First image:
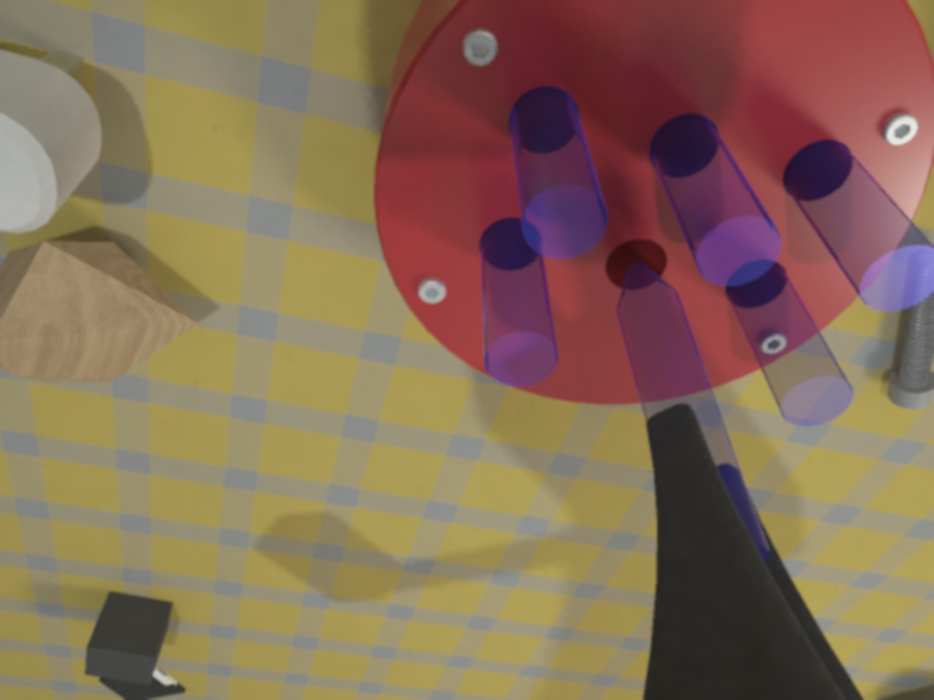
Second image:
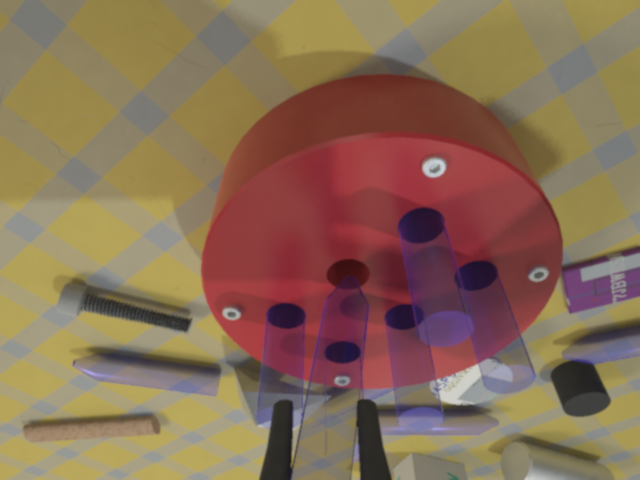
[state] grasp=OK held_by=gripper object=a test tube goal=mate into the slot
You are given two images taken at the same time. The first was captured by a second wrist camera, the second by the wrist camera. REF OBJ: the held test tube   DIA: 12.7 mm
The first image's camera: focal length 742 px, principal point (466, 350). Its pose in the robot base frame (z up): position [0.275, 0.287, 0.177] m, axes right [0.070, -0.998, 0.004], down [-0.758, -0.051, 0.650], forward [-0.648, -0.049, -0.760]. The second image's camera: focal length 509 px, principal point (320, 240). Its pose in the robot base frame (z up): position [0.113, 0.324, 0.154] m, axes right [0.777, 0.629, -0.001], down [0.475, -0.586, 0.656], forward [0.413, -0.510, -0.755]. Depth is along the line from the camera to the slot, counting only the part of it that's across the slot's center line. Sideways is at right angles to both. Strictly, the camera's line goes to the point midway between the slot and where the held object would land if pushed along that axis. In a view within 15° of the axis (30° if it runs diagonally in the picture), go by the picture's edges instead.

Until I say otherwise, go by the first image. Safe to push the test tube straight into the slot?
Not yet. Tilt the test tube's rear end 8.9 degrees towards the camera, pivoting on its tip. Move the test tube 1 mm away from the camera. Then slide it straight in.
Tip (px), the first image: (636, 267)
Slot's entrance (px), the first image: (636, 265)
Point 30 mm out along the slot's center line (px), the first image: (665, 357)
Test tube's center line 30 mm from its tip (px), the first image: (670, 377)
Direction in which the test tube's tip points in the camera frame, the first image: [-0.06, -0.75, 0.66]
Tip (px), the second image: (350, 279)
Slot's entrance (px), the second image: (348, 274)
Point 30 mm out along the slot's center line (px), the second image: (353, 356)
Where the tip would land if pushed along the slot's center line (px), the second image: (350, 274)
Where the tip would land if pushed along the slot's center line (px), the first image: (634, 262)
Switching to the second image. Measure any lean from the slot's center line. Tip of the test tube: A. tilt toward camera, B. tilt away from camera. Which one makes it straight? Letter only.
A
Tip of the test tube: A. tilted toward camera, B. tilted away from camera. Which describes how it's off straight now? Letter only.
B
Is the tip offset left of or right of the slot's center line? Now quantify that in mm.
Right, 1 mm
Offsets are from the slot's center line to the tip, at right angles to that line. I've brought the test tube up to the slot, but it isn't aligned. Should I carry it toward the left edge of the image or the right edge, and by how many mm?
The left edge, 1 mm
